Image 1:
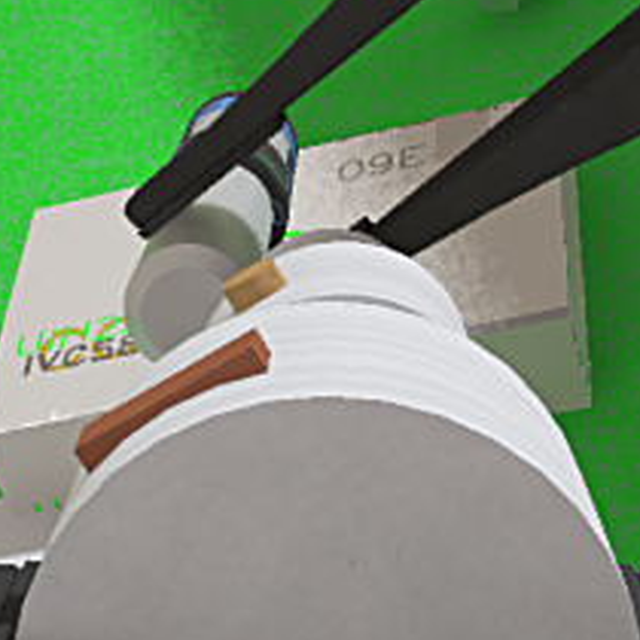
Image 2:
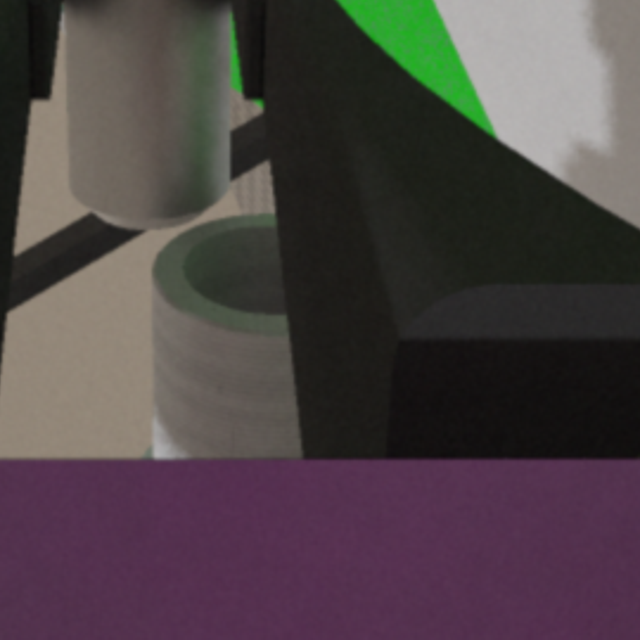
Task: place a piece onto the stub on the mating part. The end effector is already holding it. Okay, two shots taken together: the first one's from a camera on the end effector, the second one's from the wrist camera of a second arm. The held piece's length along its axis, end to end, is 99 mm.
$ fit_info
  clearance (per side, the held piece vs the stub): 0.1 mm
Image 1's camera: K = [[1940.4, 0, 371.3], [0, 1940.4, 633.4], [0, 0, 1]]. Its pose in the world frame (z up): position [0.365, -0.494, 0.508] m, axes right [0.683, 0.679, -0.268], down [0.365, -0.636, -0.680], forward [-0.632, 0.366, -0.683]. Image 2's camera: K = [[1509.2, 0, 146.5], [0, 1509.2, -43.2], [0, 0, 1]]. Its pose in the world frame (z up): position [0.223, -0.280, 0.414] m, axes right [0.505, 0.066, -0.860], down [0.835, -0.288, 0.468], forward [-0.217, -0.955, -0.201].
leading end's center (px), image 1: (331, 320)
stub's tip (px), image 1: (188, 314)
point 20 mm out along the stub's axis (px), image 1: (173, 360)
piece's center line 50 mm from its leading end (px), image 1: (330, 458)
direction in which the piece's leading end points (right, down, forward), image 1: [-0.02, -0.37, 0.93]
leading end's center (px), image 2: (271, 268)
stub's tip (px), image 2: (149, 202)
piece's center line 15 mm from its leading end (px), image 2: (269, 428)
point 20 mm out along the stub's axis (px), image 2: (151, 400)
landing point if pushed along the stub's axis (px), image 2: (271, 266)
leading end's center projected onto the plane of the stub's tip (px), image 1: (331, 320)
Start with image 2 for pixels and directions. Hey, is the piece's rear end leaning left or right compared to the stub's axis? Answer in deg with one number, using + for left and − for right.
0.0
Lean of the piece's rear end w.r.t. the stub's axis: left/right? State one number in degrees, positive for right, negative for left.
0.0
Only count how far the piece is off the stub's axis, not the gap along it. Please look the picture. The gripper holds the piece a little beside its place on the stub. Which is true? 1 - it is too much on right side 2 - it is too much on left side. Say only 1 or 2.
1
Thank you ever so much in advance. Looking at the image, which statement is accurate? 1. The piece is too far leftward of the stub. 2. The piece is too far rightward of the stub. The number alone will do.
2
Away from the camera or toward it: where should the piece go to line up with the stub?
Away from it
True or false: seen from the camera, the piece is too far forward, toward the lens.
True
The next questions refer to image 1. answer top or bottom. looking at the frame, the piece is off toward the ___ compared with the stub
bottom
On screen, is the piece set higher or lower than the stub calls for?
lower
